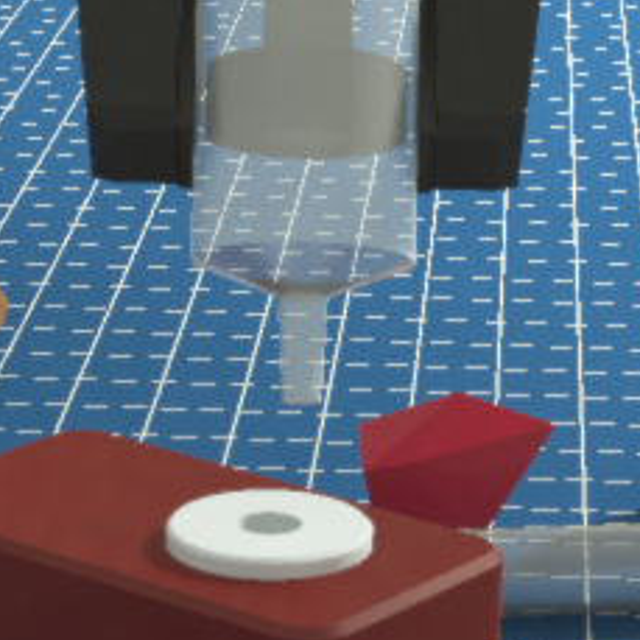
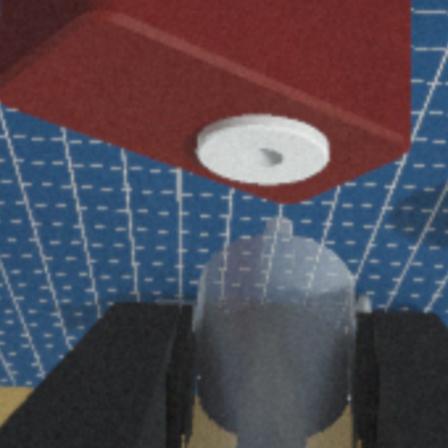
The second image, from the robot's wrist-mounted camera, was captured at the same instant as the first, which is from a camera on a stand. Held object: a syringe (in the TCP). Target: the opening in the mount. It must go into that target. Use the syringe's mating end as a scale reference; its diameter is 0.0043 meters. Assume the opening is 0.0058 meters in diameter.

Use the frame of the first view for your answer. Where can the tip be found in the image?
(301, 401)

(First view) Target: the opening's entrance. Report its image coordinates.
(269, 523)

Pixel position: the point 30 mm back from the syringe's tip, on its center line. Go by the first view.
(307, 59)

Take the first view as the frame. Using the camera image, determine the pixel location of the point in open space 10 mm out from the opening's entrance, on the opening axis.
(270, 414)

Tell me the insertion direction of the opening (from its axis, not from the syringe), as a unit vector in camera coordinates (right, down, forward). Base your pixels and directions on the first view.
[-0.02, 0.93, 0.37]

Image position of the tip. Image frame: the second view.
(278, 225)

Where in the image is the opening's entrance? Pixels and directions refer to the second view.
(262, 157)

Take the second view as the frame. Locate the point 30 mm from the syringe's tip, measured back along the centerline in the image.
(272, 401)

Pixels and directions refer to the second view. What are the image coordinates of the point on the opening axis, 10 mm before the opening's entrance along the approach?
(259, 226)

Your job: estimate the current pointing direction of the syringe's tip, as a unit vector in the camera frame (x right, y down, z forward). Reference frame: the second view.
[0.00, -0.70, 0.71]

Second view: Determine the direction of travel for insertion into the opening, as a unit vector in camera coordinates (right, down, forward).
[0.03, -0.94, 0.34]

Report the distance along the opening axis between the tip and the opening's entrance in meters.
0.0106 m

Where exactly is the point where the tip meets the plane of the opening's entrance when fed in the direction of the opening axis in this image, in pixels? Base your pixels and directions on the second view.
(281, 153)

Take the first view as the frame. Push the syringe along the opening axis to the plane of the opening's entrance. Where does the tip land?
(299, 516)

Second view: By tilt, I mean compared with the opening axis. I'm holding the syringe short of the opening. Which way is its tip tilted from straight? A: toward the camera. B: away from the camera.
B

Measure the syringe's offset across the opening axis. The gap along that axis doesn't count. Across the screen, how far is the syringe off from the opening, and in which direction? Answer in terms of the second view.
2.6 mm to the right

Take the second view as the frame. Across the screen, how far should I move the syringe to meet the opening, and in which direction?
2.6 mm to the left

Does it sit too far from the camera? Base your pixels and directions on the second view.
No.

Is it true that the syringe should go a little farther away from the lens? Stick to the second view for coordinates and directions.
Yes

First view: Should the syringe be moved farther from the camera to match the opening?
No

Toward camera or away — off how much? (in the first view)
1.8 mm away from the camera.
